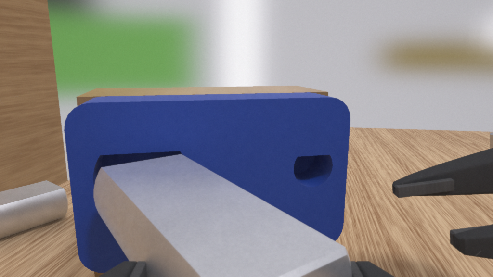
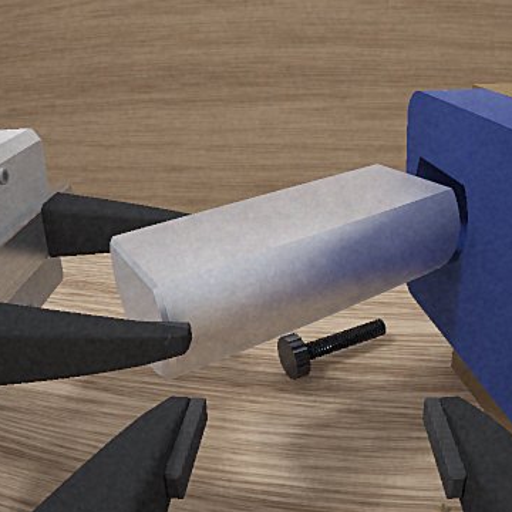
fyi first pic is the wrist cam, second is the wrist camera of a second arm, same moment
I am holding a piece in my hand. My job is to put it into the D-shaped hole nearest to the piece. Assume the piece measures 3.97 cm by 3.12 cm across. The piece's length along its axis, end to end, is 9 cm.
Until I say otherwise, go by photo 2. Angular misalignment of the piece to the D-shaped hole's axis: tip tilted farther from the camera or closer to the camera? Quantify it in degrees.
20° farther
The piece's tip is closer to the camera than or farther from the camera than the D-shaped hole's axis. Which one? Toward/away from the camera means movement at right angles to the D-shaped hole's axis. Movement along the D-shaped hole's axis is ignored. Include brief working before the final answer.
Photo 2: tip at (414, 209), D-shaped hole at (439, 204)
Photo 1: tip at (144, 185), D-shaped hole at (142, 178)
Let g be the gap along the axis, d the offset away from photo 2's camera, and s the offset downward in photo 2
s ≈ 0.7 mm
In photo 2 it looks 7.7 mm out along the axis: 0.91 g + 0.4 d = 7.7
In photo 1 it looks 1.2 mm across the axis (right is positive): -0.82 d + 0.58 s = 1.2
Solving: g = 8.9 mm, d = -1.0 mm
So: Closer
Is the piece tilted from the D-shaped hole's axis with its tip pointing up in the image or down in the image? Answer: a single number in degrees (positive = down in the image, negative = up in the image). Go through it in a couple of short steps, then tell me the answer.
Tip at (414, 209)
50 mm back along its center line: (279, 255)
If it were straight, that would be at (255, 226)
The difference has a component of 30.0 px down in the image
At about 3.59 px/mm, that's 30.0 / 3.59 = 8.4 mm
Its tail end leans asin(8.4 / 50) = 10° that way, so its tip points up in the image
So: -10
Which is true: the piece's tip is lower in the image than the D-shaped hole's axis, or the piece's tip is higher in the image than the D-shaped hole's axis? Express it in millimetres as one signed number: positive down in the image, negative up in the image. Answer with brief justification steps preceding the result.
Tip at (414, 209), D-shaped hole at (439, 204)
Gap along the axis ≈ 8.8 mm
Pushed straight in, it lands at (440, 206)
Its miss has a component of 2.1 px down in the image
Scale that way ≈ 3.15 px/mm
Offset = 2.1 / 3.15 = 0.7 mm
So: 0.7
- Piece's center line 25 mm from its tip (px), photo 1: (168, 207)
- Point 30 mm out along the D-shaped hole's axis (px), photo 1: (137, 205)
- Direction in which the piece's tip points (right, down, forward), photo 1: [-0.57, -0.21, 0.79]
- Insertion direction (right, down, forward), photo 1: [-0.22, -0.21, 0.95]
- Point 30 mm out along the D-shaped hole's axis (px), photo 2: (348, 214)
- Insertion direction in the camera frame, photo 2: [0.97, -0.10, 0.21]
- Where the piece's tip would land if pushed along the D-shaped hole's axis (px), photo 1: (145, 178)
